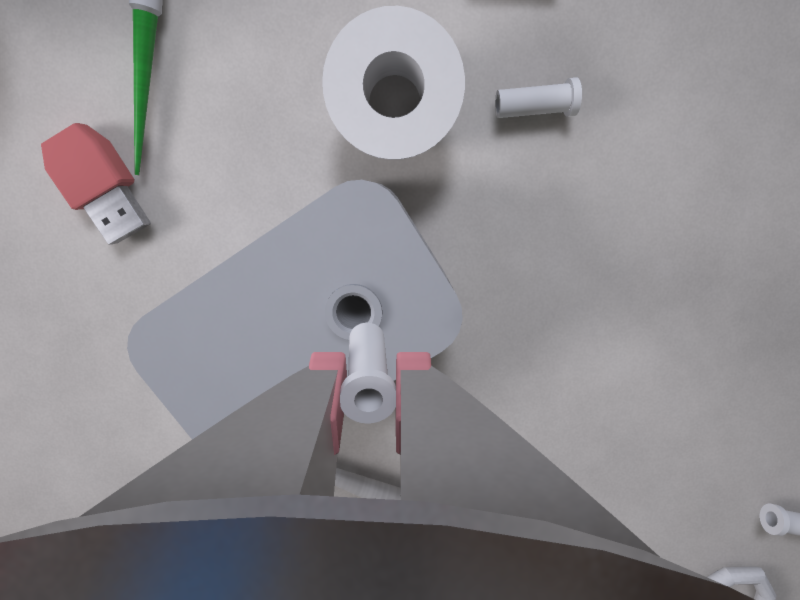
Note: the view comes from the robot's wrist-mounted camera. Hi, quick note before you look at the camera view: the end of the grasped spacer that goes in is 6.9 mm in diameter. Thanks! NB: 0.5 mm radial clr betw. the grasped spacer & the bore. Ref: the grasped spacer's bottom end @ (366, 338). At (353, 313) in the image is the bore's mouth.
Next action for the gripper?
Swing the grasped spacer's rear end 8 deg to the left and 10 deg toward the viewer, pivoting on its tip. Shift the grasped spacer 4.2 mm to the left. Then slide it straight in.
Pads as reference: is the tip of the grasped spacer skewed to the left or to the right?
Left
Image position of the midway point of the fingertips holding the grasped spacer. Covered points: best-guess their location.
(371, 369)
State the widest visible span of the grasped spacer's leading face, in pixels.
35 px
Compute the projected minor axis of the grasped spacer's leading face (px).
30 px
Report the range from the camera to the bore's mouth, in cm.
10.9 cm
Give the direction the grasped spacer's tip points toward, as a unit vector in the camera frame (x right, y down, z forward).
[-0.08, -0.42, 0.90]
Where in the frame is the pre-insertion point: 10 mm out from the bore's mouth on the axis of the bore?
(348, 325)
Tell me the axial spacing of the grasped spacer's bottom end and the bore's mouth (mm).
13.3 mm
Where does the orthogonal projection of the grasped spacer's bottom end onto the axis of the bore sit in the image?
(347, 330)
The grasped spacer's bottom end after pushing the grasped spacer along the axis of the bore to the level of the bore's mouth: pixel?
(370, 320)
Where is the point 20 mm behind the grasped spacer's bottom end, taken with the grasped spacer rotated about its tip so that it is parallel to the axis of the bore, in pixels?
(358, 376)
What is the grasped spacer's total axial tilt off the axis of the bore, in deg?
13 deg
